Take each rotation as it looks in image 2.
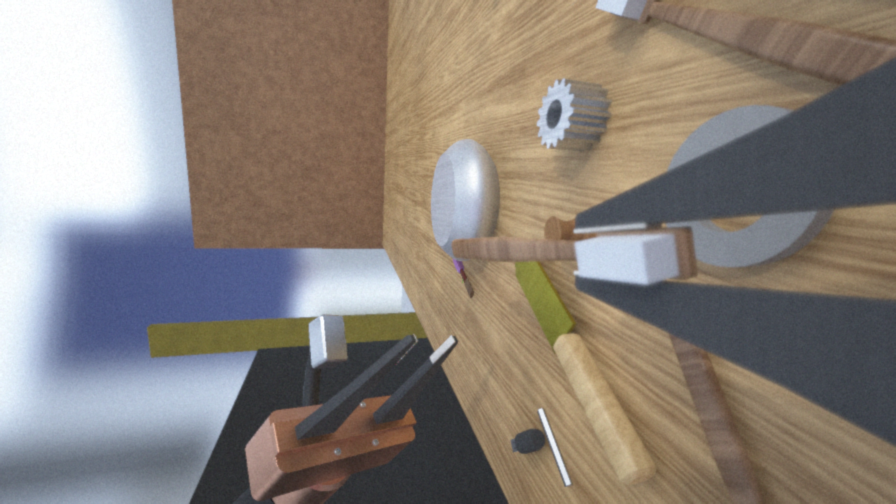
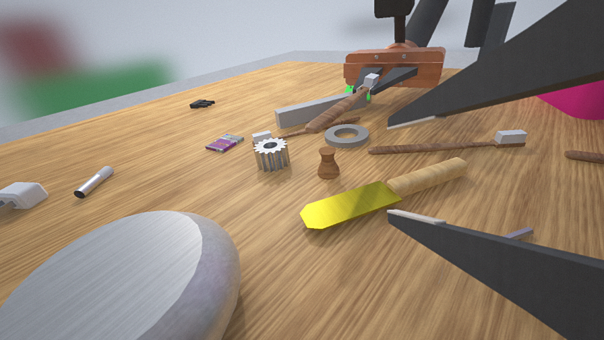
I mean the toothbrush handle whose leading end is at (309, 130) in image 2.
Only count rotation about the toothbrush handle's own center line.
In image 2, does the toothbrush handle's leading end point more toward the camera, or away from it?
toward
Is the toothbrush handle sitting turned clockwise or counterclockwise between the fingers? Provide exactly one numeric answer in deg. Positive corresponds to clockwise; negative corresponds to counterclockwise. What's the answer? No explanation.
+11
